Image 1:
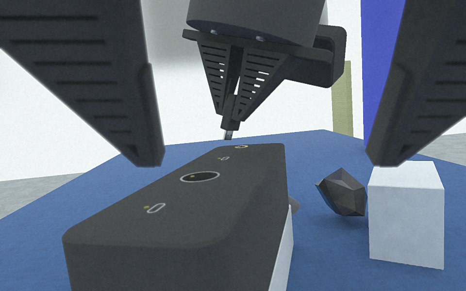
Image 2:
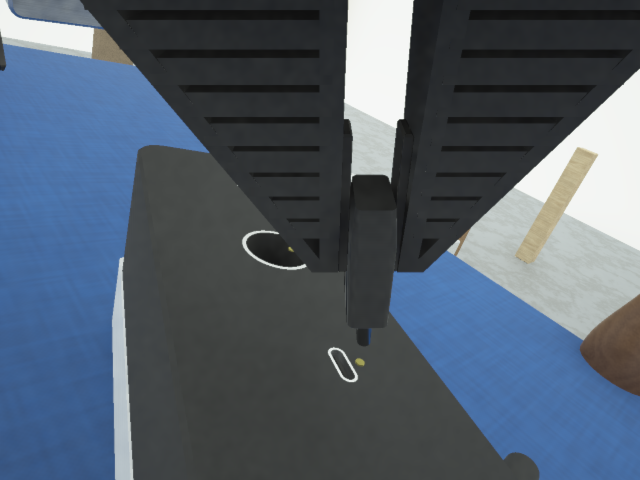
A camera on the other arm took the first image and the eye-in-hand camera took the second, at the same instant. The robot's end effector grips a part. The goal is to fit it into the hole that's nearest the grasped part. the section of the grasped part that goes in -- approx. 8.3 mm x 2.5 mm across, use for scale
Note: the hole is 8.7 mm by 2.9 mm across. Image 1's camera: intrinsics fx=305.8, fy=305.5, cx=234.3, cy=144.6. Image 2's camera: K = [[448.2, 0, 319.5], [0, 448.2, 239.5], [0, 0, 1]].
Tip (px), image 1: [227, 139]
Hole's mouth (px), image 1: [225, 158]
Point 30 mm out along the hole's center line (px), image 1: [220, 113]
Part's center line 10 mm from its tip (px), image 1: [230, 125]
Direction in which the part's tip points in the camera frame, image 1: [-0.23, 0.95, 0.21]
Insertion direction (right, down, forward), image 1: [0.09, 0.98, 0.15]
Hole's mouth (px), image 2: [342, 364]
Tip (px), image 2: [362, 330]
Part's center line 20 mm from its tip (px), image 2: [368, 245]
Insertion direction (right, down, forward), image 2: [-0.30, 0.85, 0.43]
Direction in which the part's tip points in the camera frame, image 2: [0.00, 0.82, 0.57]
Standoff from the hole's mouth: 12 mm
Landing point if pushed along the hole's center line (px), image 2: [342, 376]
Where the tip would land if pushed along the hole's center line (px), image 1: [228, 157]
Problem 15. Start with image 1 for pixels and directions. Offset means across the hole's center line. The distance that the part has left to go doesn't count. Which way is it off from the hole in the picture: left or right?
Right
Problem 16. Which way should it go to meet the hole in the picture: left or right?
Left
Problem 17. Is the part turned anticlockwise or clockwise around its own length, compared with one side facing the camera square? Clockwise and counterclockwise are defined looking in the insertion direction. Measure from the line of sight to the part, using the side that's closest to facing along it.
Clockwise
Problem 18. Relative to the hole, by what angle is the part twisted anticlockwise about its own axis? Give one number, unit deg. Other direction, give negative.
-22
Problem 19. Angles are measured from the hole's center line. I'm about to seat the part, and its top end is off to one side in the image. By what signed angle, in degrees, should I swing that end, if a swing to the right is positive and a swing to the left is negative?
-18°
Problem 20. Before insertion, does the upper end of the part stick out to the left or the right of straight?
right
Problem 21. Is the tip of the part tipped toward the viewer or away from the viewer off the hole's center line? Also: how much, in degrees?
5° away
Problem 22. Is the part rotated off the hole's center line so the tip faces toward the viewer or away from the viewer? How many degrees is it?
5° away
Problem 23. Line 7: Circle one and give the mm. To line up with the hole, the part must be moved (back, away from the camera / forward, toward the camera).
Forward, toward the camera, 3 mm
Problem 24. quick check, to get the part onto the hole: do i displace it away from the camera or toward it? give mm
toward the camera, 3 mm
